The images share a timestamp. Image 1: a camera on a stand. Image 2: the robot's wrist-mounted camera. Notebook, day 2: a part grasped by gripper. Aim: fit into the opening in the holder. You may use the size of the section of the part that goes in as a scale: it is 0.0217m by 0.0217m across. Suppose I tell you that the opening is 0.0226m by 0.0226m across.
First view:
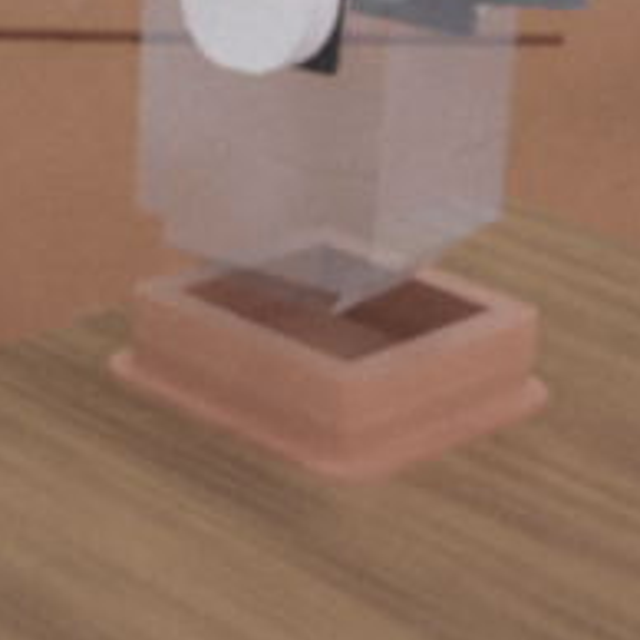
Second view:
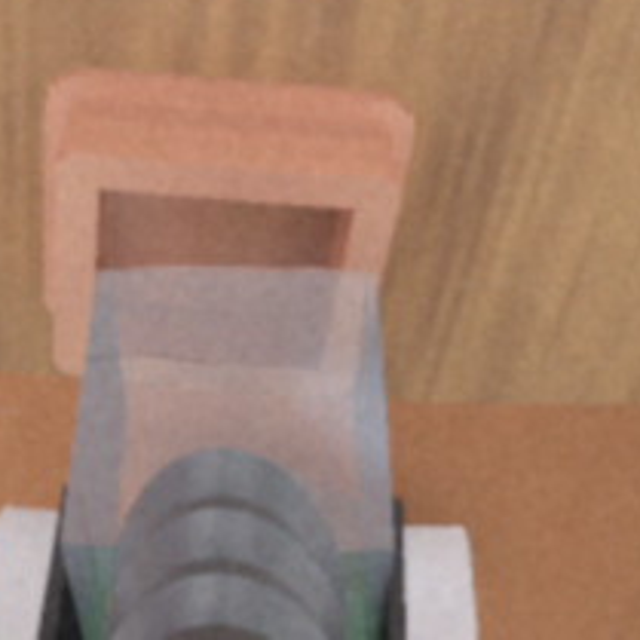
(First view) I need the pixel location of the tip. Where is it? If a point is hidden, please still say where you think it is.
[311, 284]
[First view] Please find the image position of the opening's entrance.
[335, 299]
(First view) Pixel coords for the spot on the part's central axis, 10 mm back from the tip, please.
[317, 189]
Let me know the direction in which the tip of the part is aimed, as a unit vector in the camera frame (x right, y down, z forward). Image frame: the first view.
[-0.01, 0.95, 0.33]
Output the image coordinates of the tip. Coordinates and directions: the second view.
[240, 312]
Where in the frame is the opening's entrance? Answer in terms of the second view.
[216, 286]
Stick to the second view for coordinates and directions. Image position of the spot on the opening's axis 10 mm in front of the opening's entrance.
[213, 368]
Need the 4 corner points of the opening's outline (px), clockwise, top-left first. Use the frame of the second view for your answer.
[98, 188], [355, 208], [319, 370], [92, 353]
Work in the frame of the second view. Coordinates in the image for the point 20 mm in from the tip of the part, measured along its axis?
[234, 494]
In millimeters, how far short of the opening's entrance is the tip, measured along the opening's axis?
1.8 mm
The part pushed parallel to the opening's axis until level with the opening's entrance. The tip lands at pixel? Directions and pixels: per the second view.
[240, 297]
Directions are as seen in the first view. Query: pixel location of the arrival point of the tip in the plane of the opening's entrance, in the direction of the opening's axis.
[310, 300]
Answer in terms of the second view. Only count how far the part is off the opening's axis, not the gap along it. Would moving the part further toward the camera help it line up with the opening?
Yes
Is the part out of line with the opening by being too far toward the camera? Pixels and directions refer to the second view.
No
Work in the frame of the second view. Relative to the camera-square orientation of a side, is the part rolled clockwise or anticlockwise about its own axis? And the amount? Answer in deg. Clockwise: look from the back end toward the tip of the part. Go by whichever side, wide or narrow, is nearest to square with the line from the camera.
2 deg anticlockwise
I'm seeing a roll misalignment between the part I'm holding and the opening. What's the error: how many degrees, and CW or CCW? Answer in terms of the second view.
6° CCW
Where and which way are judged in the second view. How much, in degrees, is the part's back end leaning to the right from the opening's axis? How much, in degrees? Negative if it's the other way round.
-1
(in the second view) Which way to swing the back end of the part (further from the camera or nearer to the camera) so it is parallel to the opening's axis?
nearer
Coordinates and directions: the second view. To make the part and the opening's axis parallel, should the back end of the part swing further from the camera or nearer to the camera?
nearer
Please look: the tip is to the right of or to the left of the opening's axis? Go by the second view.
right
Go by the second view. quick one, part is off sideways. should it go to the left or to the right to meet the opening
to the left
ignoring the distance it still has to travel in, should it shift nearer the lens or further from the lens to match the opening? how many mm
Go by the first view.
further from the lens, 1.1 mm
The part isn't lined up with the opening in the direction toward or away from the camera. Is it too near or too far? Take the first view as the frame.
Too near
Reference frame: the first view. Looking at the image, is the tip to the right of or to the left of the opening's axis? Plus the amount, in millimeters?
2.5 mm left
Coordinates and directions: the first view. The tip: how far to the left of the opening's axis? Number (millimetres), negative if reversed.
2.5
